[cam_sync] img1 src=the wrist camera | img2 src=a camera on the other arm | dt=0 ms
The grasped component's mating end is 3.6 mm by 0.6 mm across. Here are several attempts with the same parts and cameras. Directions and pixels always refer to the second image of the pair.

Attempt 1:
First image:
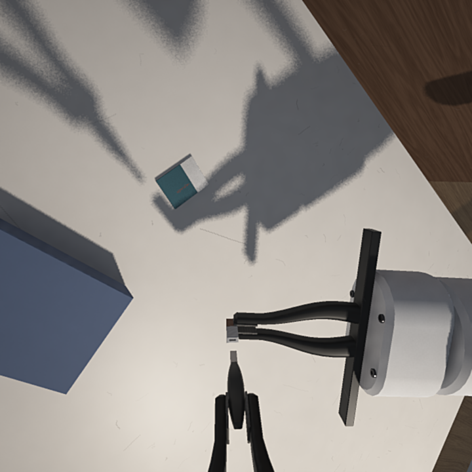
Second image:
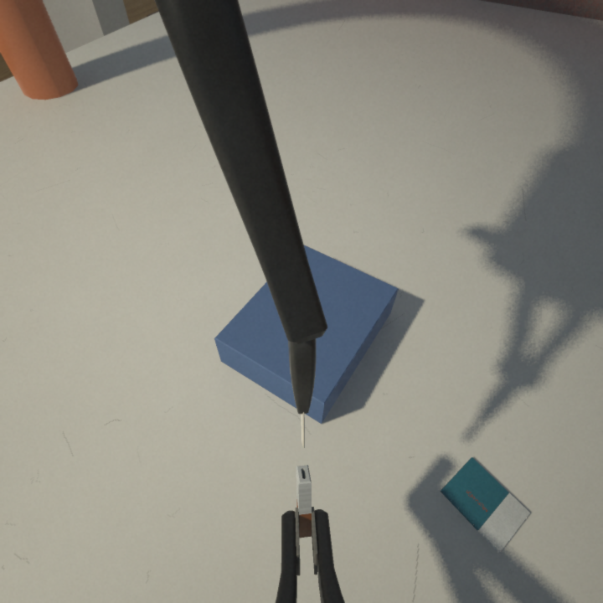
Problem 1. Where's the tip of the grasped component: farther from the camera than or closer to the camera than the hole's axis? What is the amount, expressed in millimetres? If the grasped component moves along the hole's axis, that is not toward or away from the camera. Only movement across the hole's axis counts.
0 mm
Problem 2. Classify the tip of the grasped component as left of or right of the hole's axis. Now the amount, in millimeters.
0 mm
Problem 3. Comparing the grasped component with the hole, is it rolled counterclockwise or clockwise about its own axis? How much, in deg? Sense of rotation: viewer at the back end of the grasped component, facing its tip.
0°
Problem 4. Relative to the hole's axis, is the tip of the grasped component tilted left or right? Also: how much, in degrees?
0°
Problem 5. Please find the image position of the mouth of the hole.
(303, 473)
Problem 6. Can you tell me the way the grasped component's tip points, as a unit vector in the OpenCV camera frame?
[0.01, 0.91, 0.41]

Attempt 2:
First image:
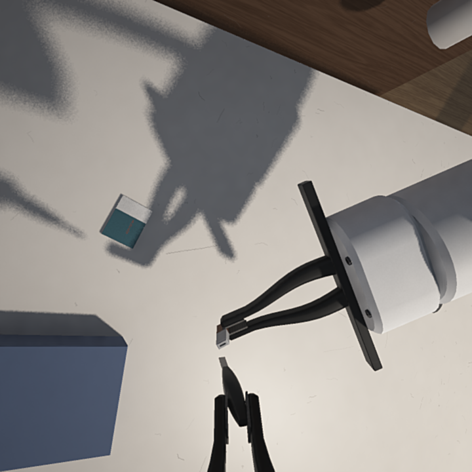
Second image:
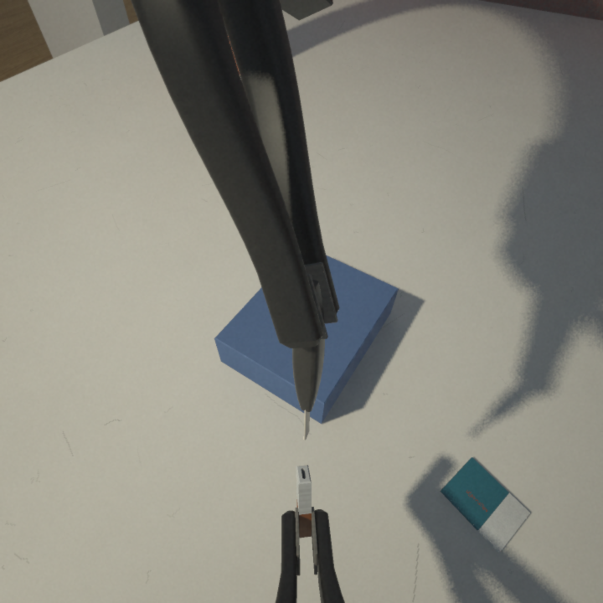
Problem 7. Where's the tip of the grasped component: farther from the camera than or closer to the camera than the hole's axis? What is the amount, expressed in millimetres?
0 mm
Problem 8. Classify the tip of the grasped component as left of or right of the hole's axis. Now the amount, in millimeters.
Right, 1 mm
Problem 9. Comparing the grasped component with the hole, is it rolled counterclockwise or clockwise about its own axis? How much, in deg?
Clockwise, 27°
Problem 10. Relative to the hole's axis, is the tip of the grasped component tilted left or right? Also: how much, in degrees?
Left, 1°
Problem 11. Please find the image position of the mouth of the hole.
(303, 473)
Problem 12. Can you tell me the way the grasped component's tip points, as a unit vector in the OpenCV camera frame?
[-0.01, 0.83, 0.56]

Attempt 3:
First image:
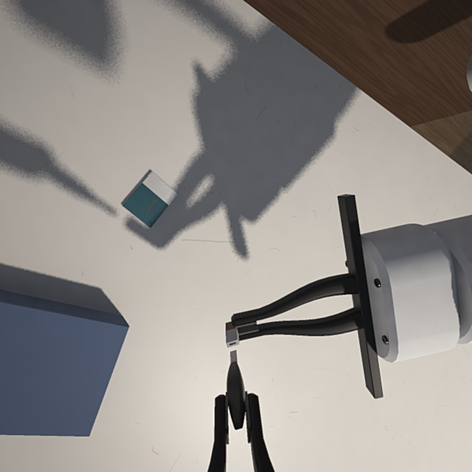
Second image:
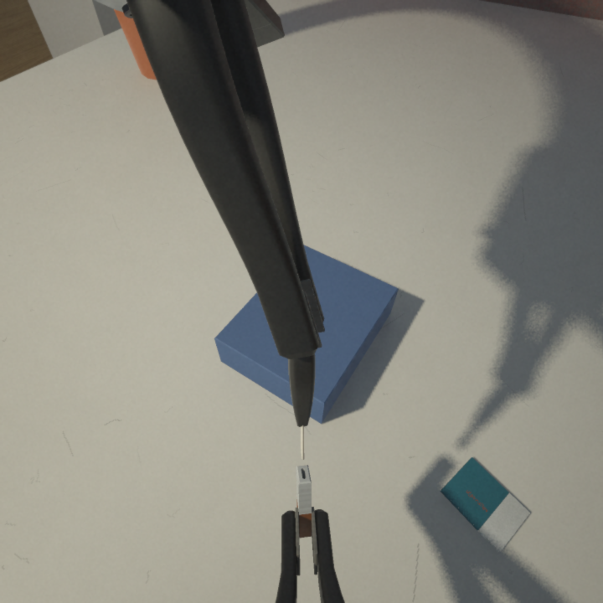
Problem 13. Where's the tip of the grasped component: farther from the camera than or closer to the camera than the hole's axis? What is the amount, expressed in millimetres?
0 mm
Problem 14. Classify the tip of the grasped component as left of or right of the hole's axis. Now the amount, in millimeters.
0 mm
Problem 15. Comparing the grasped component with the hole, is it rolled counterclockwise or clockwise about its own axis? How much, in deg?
0°
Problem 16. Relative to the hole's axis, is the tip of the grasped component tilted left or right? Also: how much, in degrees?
0°
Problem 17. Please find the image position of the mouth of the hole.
(303, 473)
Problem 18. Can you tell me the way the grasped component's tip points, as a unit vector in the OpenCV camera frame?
[0.01, 0.91, 0.41]

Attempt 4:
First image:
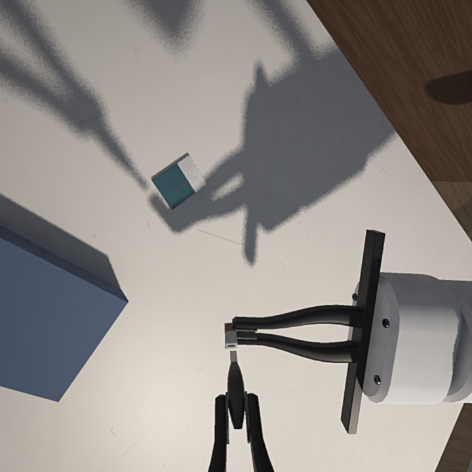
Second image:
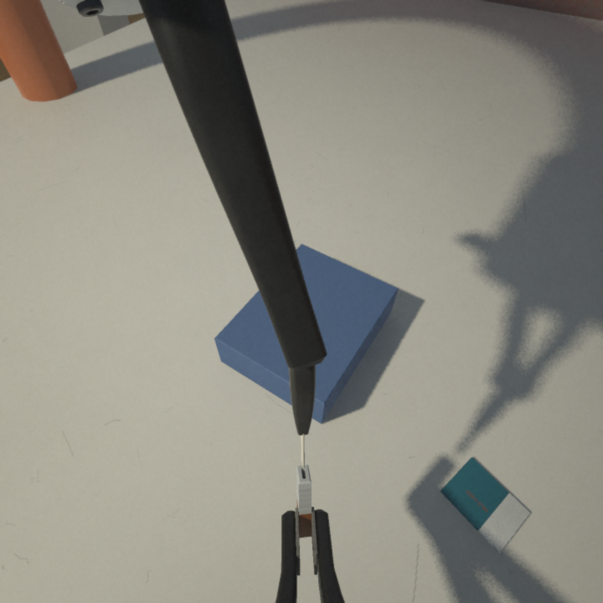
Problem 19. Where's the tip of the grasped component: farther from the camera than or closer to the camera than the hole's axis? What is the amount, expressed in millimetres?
Closer, 1 mm
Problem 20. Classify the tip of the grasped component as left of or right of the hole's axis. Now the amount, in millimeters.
0 mm
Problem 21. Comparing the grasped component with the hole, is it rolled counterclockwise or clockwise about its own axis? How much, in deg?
Clockwise, 1°
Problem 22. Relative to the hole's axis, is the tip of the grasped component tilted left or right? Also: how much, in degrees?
0°
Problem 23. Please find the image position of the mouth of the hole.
(303, 473)
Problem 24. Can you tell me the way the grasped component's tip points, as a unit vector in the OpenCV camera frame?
[0.01, 0.91, 0.41]

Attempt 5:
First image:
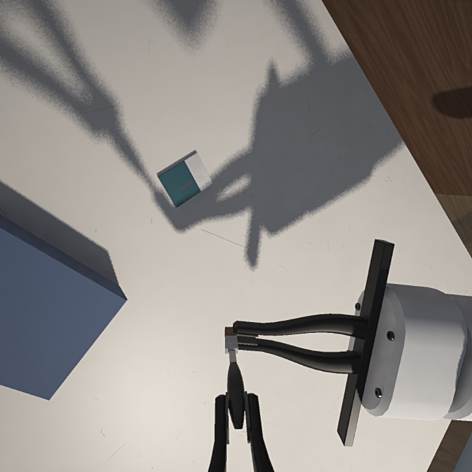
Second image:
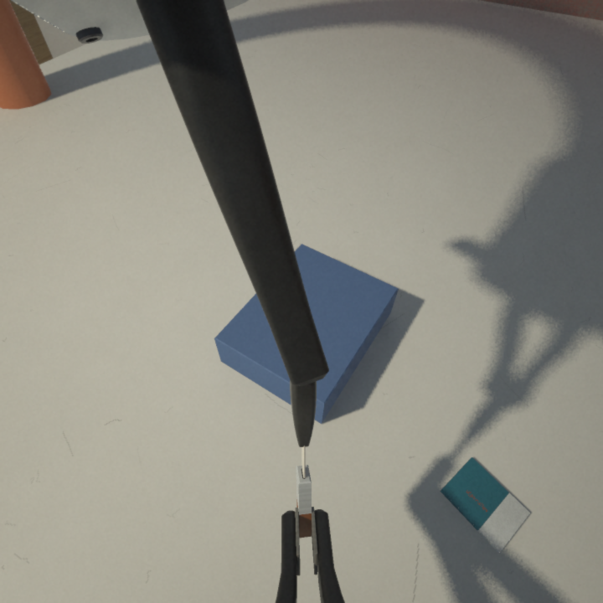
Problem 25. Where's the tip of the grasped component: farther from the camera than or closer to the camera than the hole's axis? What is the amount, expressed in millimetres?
0 mm
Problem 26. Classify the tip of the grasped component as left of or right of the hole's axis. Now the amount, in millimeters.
0 mm
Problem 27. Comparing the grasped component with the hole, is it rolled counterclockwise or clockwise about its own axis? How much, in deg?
0°
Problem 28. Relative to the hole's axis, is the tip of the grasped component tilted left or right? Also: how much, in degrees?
0°
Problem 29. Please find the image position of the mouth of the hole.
(303, 473)
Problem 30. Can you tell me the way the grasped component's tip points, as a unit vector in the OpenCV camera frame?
[0.01, 0.91, 0.42]

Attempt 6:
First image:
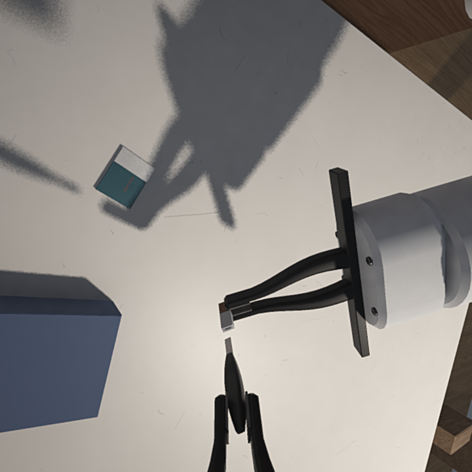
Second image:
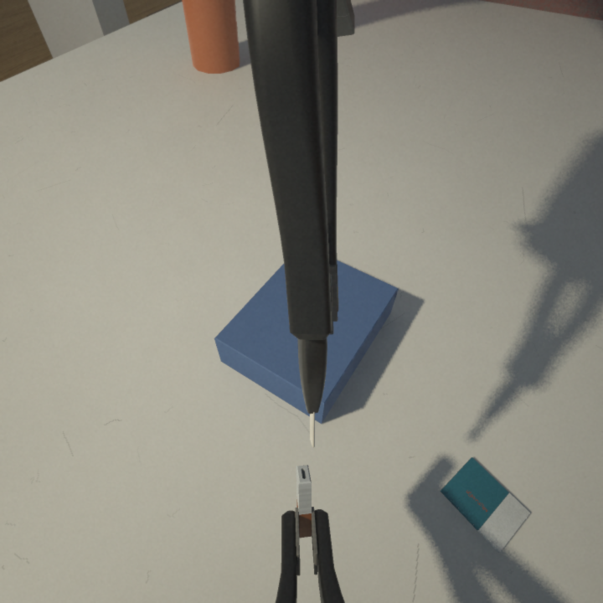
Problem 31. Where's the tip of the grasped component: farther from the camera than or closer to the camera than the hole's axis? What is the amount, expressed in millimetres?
Farther, 1 mm
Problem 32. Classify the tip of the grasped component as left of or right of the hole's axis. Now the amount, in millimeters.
Right, 3 mm
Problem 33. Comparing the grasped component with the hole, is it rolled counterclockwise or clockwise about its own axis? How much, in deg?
Counterclockwise, 6°
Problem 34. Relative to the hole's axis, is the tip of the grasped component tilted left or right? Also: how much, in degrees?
0°
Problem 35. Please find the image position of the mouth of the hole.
(303, 473)
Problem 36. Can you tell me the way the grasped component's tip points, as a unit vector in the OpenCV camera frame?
[0.01, 0.91, 0.41]
